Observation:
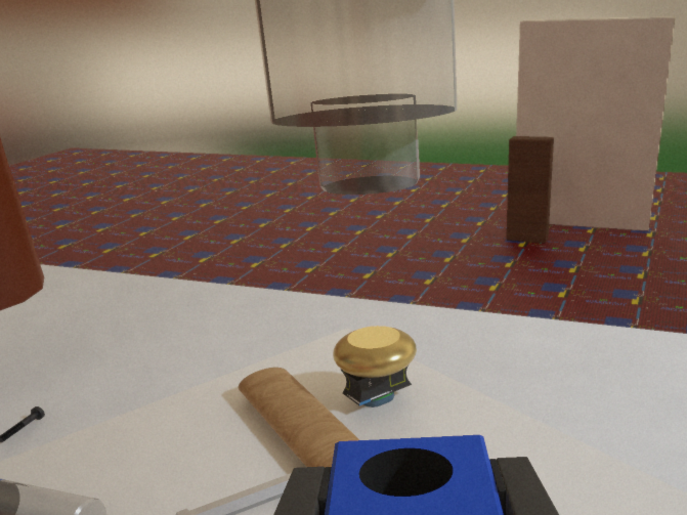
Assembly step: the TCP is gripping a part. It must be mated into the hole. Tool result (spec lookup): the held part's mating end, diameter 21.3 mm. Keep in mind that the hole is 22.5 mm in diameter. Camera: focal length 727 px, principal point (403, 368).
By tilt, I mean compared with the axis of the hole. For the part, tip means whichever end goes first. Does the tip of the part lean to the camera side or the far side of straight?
It leans to the far side, by 2°.

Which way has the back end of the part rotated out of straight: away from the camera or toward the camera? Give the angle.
Toward the camera, 2°

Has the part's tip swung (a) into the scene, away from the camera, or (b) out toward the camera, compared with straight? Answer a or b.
a

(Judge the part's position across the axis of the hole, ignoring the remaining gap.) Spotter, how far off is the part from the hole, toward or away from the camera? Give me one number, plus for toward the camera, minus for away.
-6.7 mm

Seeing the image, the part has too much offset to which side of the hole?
The left
